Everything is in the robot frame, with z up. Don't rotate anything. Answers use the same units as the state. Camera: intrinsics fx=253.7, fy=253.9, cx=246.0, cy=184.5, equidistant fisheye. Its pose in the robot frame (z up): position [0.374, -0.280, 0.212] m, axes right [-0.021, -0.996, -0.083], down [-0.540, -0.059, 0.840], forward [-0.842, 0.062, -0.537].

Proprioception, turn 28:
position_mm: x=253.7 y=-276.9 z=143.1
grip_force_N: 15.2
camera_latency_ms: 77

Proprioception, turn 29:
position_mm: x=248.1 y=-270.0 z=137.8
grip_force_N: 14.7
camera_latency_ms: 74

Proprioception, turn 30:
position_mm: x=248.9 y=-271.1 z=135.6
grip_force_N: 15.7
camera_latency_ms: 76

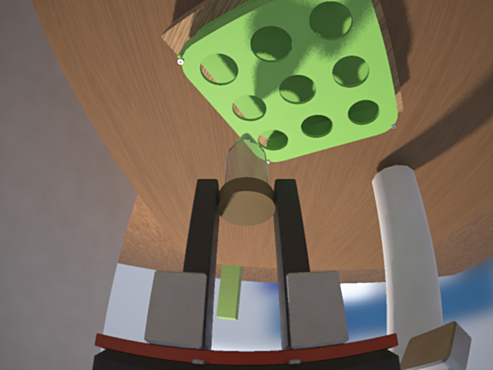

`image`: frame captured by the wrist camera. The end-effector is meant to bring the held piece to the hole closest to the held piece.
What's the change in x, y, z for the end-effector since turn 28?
x=-4.8 y=5.8 z=-7.5
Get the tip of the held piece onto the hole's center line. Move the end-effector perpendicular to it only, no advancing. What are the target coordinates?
x=255.7 y=-271.4 z=135.6
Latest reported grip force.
15.7 N
